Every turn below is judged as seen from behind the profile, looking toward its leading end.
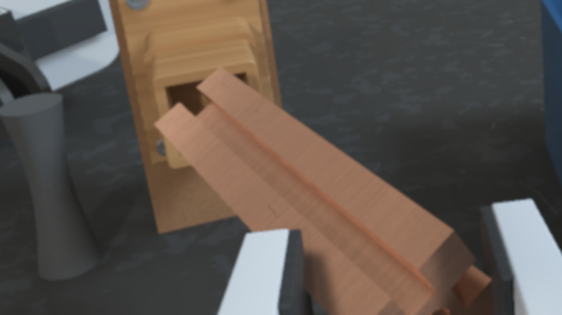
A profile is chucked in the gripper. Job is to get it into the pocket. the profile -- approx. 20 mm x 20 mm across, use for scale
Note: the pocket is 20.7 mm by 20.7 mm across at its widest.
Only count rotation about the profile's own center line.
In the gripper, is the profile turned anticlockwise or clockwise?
anticlockwise
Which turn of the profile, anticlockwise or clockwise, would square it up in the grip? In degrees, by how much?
29° clockwise
